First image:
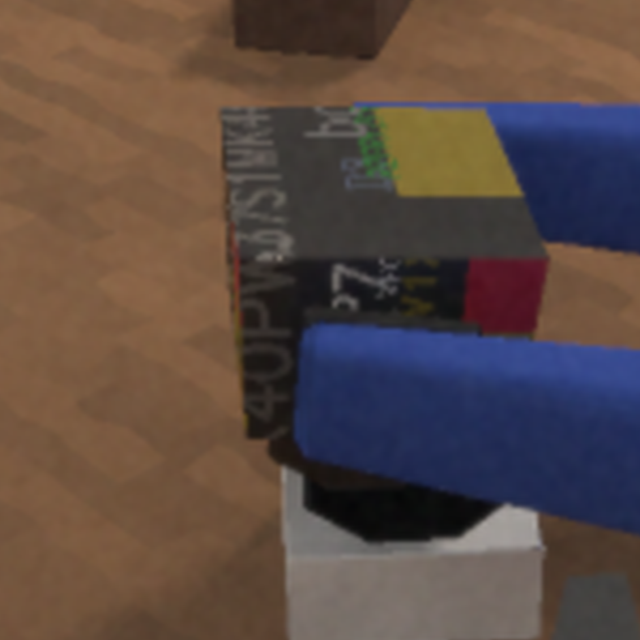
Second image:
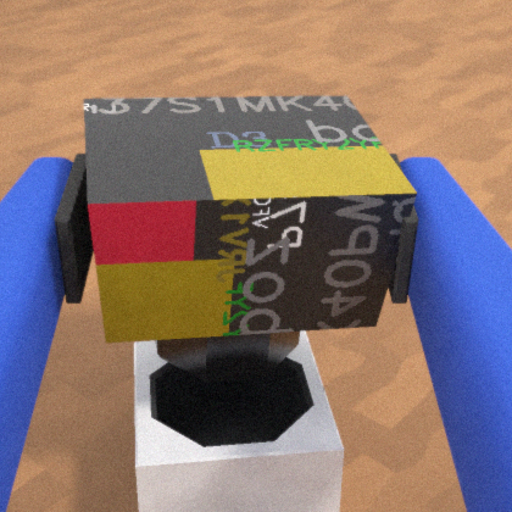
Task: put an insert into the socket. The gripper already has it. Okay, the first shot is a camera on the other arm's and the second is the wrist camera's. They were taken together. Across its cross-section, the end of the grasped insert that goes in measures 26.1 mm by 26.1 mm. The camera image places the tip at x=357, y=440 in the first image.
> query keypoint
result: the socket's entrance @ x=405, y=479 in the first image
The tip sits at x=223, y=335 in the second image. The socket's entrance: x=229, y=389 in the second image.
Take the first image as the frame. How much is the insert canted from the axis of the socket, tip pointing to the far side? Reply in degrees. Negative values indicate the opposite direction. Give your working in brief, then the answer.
If it were straight, the insert would be seen about 56° from end-on
It's seen about 59° from end-on
Its tail end leans 59 - 56 = 3° to the far side, so its tip points to the near side
Answer: -3
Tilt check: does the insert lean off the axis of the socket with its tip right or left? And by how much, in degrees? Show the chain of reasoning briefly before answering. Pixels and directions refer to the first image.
Tip at x=357, y=440
30 mm back along its center line: x=368, y=247
If it were straight, that would be at x=354, y=252
The difference has a component of 14.1 px right
At about 7.54 px/mm, that's 14.1 / 7.54 = 1.9 mm
Its tail end leans asin(1.9 / 30) = 4° that way, so its tip points left
Answer: left, 4 degrees
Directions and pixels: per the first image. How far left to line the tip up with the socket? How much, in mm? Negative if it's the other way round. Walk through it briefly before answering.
Tip at x=357, y=440, socket at x=405, y=479
Gap along the axis ≈ 7.3 mm
Pushed straight in, it lands at x=358, y=482
Its miss has a component of 47.3 px left
Scale that way ≈ 7.02 px/mm
Offset = 47.3 / 7.02 = 6.7 mm
Answer: -6.7
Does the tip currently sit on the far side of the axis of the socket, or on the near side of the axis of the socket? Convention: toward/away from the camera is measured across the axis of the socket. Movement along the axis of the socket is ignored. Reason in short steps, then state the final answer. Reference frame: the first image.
The first image: tip at x=357, y=440, socket at x=405, y=479
The second image: tip at x=223, y=335, socket at x=229, y=389
Let g be the gap along the axis, d the offset away from the first image's camera, and s the offset to the right in the first image
s ≈ -6.7 mm
In the first image it looks 5.5 mm out along the axis: 0.81 g + 0.58 d + 0.01 s = 5.5
In the second image it looks -1.1 mm across the axis (right is positive): 1.0 d + 0.05 s = -1.1
Solving: g = 7.4 mm, d = -0.8 mm
Answer: near side
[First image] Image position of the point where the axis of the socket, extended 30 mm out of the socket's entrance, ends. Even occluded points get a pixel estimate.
x=405, y=297
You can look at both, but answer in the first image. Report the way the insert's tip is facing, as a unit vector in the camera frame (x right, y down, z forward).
[-0.07, 0.88, 0.47]
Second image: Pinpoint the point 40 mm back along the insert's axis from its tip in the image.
x=236, y=143
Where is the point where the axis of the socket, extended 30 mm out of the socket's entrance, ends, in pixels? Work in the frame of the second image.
x=229, y=248
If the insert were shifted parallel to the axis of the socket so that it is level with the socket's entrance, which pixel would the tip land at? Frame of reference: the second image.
x=224, y=367
